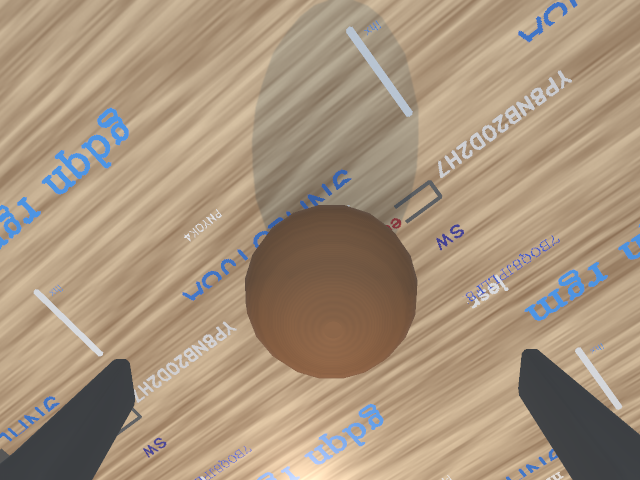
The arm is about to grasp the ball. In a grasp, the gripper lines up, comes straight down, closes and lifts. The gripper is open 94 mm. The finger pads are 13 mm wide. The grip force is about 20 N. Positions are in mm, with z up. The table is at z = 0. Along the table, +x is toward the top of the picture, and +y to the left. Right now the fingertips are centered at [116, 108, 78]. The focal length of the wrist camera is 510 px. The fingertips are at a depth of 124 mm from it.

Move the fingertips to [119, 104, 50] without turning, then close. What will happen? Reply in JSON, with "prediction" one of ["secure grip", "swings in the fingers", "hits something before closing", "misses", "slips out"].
{"prediction": "slips out"}

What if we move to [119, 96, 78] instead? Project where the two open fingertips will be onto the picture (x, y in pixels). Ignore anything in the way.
[182, 369] and [572, 359]

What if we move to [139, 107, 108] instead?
[68, 363] and [609, 350]
